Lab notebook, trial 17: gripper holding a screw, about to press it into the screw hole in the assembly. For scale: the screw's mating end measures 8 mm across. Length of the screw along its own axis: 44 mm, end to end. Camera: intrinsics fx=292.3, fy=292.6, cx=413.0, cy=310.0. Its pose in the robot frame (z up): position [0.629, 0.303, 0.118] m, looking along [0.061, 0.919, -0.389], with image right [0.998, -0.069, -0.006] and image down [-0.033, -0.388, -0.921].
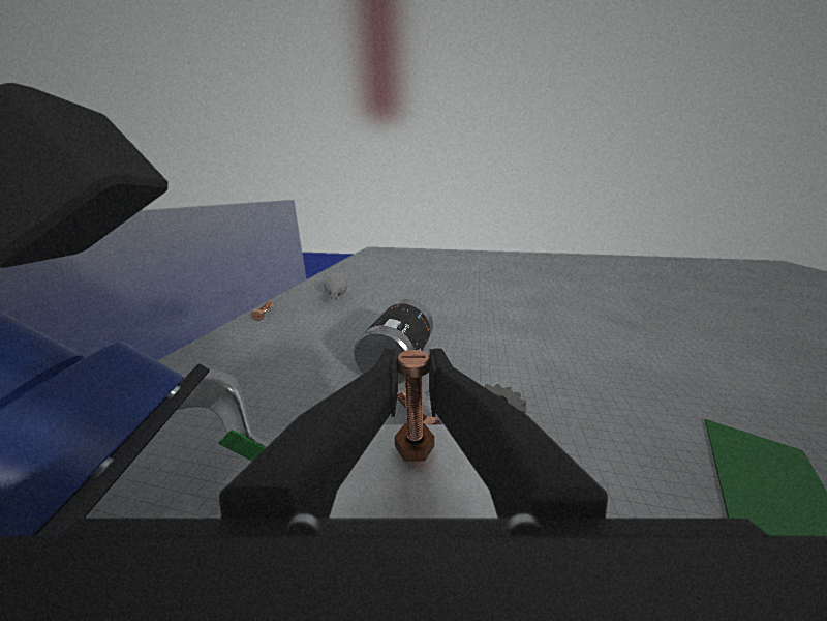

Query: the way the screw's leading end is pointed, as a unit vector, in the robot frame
[0.01, -0.04, -1.00]
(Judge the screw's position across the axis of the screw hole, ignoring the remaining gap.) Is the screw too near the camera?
Yes
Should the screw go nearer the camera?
No
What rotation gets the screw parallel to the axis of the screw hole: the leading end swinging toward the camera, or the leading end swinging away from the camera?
Away
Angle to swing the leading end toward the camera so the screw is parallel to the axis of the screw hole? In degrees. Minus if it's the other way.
-2.5
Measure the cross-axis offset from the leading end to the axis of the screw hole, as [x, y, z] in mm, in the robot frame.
[0.0, 1.7, 0.0]
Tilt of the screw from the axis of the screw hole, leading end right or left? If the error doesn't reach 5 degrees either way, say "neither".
neither
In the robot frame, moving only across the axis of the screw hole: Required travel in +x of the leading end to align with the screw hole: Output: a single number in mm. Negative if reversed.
0.0
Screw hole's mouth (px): (414, 436)
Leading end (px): (414, 435)
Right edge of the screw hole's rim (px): (423, 436)
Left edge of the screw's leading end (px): (407, 435)
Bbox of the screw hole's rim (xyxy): [406, 429, 423, 443]
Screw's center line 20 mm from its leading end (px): (414, 401)
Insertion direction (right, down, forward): [0.01, 0.92, 0.39]
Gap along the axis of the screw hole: 2.5 mm
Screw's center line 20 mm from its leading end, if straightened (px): (414, 402)
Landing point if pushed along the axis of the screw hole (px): (414, 439)
